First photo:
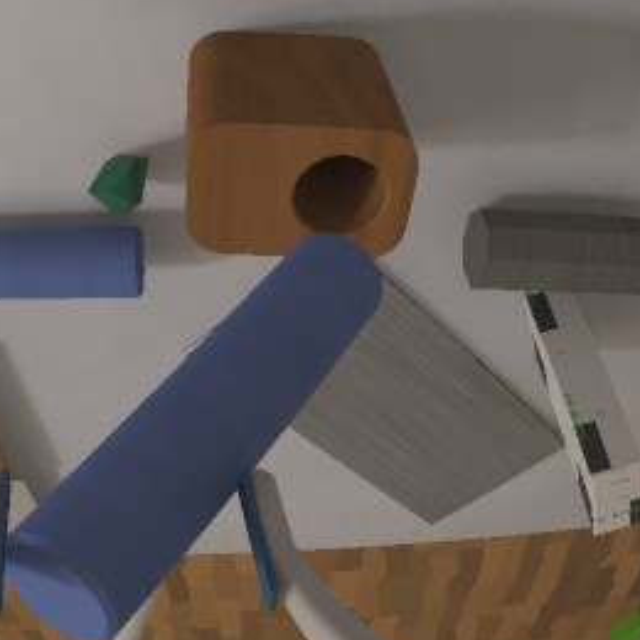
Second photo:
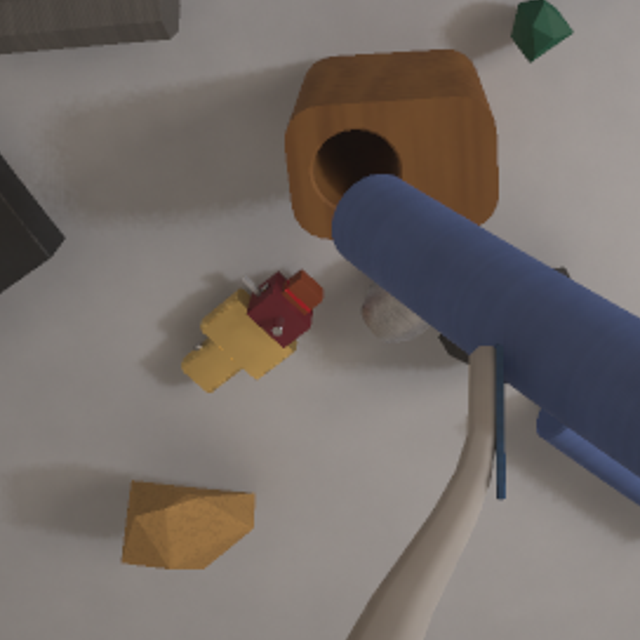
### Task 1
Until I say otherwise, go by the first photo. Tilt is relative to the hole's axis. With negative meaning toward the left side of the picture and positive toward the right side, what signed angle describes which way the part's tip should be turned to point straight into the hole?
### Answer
-29°

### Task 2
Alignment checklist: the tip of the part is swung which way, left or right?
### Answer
right

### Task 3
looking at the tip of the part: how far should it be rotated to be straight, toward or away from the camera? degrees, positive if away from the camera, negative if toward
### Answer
-13°

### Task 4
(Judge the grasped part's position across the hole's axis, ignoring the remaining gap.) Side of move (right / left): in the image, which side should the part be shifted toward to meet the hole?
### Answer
Right

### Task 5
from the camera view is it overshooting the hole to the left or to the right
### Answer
to the left
